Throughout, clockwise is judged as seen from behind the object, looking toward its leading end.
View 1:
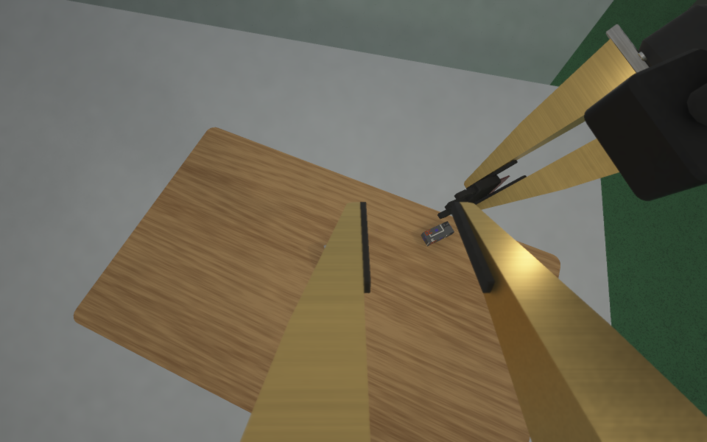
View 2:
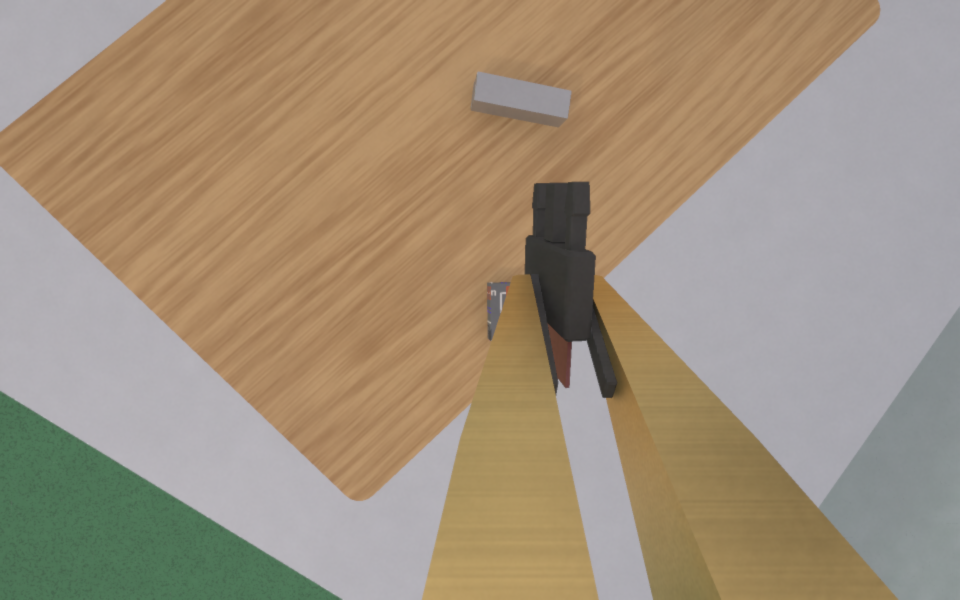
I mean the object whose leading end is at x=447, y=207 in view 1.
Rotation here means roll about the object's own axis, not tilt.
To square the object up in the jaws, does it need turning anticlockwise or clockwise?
Anticlockwise
